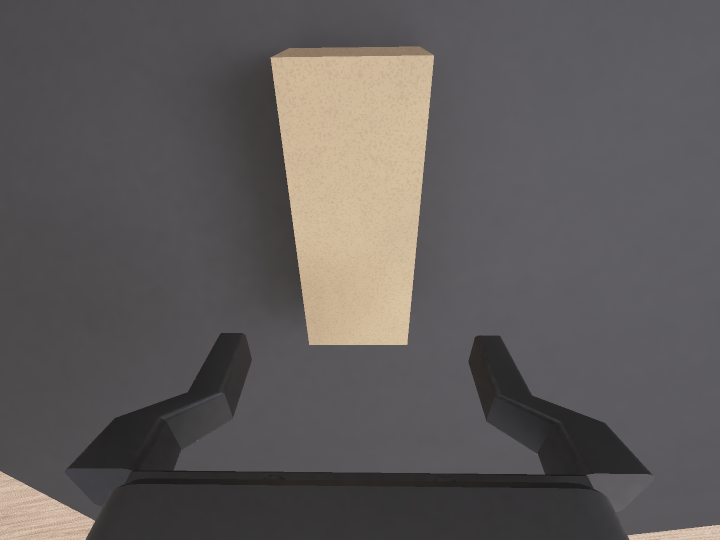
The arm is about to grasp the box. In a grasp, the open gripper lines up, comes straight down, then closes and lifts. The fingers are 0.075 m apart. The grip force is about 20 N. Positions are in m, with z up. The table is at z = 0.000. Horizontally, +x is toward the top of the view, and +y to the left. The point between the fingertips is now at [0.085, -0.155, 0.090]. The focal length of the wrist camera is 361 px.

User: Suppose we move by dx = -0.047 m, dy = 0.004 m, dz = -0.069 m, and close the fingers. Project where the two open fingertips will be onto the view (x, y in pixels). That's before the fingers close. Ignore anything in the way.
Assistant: [287, 312] and [419, 313]

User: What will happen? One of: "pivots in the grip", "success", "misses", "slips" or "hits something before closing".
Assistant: success

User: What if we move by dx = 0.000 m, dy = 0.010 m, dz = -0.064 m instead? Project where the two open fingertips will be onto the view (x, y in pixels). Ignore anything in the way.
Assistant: [262, 247] and [418, 249]

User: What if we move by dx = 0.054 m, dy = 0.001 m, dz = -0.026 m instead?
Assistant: [236, 165] and [478, 167]

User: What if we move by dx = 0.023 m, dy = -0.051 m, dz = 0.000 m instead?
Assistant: [405, 294] and [656, 296]

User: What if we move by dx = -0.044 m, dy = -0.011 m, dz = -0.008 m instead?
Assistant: [298, 404] and [473, 406]
